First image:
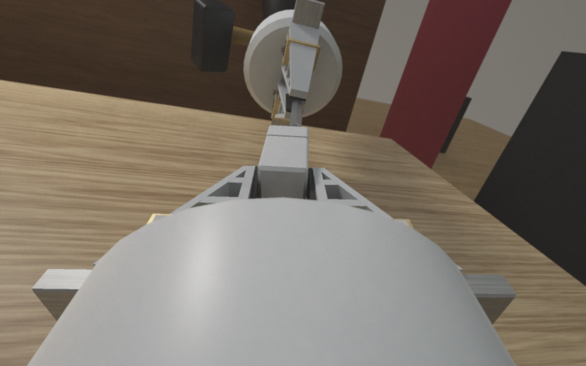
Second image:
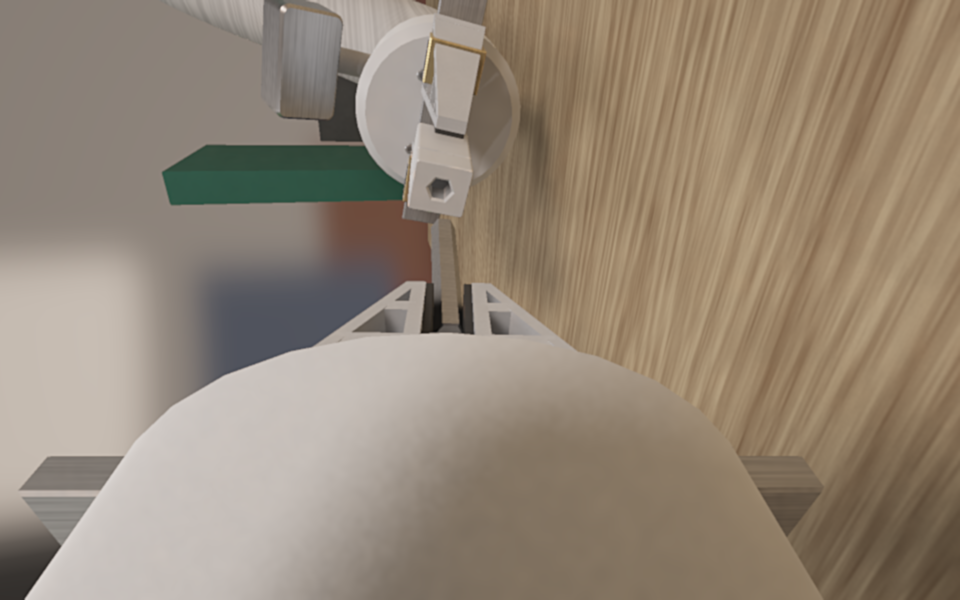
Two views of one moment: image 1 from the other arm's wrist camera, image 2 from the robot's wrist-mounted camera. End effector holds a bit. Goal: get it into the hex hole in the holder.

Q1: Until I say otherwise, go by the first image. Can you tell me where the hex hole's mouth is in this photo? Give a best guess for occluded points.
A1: (288, 144)

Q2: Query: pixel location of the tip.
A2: (294, 129)

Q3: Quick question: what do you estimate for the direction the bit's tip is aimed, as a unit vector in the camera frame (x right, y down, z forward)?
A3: [-0.04, 0.56, -0.82]

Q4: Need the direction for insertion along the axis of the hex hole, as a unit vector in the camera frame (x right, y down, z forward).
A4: [-0.05, 0.57, -0.82]

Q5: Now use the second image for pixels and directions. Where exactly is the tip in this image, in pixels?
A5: (443, 227)

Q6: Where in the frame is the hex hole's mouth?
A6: (440, 190)

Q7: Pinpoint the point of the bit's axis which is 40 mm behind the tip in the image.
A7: (448, 312)

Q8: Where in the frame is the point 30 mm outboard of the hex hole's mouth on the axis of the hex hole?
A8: (441, 237)

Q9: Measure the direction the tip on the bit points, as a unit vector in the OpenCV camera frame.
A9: [-0.09, -0.63, 0.78]

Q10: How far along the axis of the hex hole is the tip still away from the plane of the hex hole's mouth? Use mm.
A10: 20.0 mm

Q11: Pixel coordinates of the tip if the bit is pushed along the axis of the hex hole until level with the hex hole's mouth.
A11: (441, 197)

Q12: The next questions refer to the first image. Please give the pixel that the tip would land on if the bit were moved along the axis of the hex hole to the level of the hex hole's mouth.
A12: (293, 147)

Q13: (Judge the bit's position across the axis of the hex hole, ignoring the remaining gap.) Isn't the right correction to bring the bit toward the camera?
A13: Yes

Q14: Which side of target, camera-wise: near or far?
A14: Far.

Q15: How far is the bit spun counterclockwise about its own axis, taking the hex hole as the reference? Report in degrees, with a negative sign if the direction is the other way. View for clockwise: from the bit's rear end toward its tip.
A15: +6

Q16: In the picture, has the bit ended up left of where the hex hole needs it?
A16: No

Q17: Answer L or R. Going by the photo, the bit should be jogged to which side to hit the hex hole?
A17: L

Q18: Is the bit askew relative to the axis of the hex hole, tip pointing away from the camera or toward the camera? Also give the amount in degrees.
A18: 0°

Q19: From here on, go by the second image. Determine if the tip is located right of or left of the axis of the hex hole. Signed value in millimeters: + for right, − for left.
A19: +0.5
